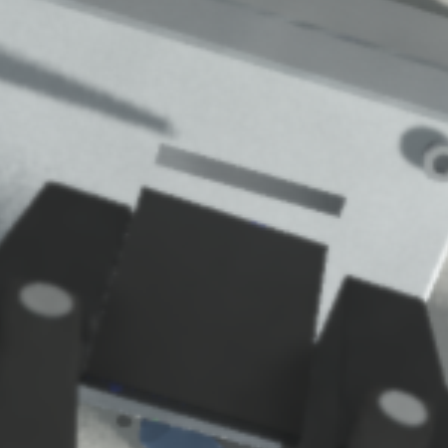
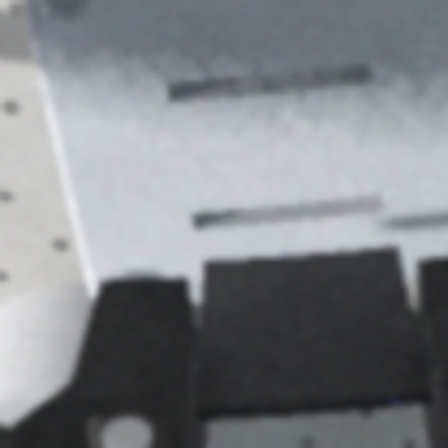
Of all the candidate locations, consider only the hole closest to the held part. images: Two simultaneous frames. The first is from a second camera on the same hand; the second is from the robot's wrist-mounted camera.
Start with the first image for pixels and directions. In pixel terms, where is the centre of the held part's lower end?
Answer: (234, 220)
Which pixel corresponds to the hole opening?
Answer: (251, 180)
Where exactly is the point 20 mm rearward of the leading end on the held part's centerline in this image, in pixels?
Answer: (209, 333)
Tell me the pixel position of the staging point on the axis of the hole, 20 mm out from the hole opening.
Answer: (238, 259)
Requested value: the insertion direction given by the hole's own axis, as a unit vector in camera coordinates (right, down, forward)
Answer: [0.03, -0.55, 0.83]
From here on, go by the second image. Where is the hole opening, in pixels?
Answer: (288, 213)
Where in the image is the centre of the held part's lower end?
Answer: (301, 259)
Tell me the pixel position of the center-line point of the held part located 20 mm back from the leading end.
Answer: (309, 347)
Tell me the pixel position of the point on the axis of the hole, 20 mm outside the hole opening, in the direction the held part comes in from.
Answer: (296, 316)
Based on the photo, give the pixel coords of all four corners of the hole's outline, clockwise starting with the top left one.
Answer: (189, 213), (384, 193), (386, 211), (193, 230)
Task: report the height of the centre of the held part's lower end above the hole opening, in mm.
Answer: 10.2
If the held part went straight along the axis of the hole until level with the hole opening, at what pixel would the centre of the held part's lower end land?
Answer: (297, 209)
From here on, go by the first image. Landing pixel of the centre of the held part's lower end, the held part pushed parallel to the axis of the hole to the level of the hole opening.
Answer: (241, 182)
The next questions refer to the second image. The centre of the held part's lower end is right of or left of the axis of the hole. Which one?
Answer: right
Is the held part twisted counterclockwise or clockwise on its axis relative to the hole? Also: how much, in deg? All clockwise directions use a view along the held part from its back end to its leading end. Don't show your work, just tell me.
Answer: 2 degrees clockwise
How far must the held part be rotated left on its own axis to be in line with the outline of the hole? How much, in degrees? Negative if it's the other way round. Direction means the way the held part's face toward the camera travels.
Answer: 2
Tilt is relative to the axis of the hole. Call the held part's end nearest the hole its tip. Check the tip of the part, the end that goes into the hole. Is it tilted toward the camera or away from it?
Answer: Away from it
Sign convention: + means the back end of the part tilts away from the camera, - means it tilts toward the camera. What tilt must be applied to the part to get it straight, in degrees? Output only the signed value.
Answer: +11
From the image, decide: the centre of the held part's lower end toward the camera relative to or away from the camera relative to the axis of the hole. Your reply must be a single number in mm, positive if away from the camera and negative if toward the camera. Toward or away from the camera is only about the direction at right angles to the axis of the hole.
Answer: -0.7
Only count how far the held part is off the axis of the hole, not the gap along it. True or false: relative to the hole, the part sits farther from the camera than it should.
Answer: False
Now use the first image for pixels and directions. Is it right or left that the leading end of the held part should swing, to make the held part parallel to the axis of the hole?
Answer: left
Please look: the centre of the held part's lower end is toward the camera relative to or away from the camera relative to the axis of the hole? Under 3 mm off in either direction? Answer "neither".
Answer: neither
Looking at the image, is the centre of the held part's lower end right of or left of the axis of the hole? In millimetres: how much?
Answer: 1.2 mm left
